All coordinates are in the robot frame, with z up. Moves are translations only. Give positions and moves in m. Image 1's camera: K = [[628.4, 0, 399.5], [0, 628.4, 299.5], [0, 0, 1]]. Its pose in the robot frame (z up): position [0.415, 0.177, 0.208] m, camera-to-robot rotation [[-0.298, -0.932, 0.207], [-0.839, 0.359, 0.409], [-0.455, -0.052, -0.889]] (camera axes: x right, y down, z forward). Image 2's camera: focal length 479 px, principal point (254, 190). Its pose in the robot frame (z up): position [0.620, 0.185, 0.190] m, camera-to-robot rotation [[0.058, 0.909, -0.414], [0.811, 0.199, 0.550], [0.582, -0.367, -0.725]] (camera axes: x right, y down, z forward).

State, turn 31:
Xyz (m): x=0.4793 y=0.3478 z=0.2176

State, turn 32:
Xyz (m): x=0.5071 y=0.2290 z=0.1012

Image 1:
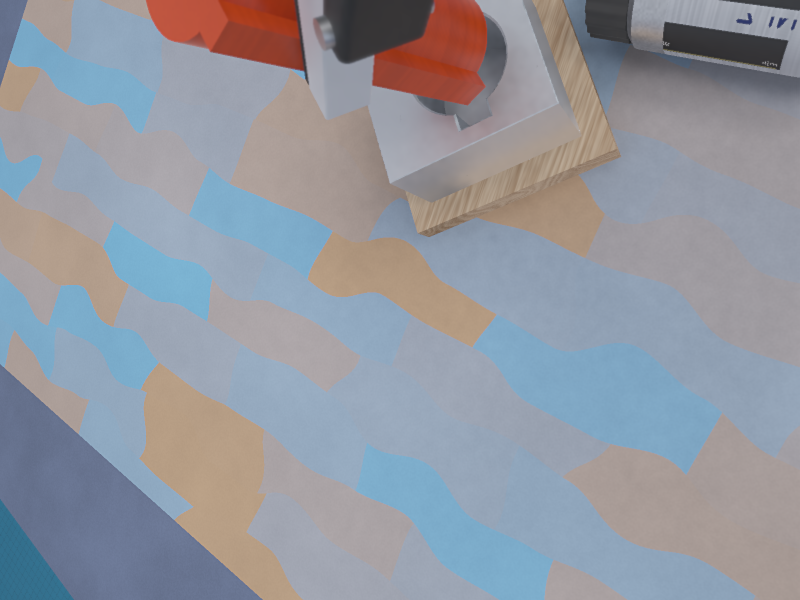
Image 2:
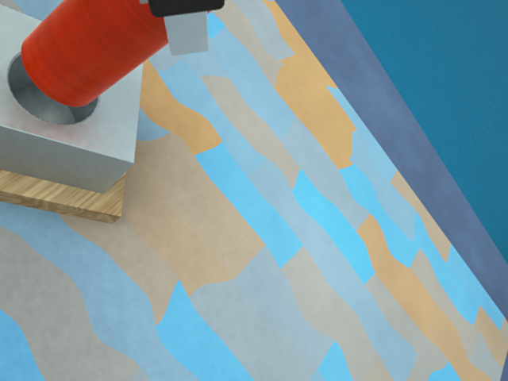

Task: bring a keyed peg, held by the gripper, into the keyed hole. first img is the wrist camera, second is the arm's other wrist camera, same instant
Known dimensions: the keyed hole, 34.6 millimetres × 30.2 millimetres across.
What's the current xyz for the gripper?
x=0.5071 y=0.2290 z=0.1012

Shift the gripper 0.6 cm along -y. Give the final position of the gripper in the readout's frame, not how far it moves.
x=0.5071 y=0.2230 z=0.1012

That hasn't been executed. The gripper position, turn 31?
x=0.4793 y=0.3478 z=0.2176
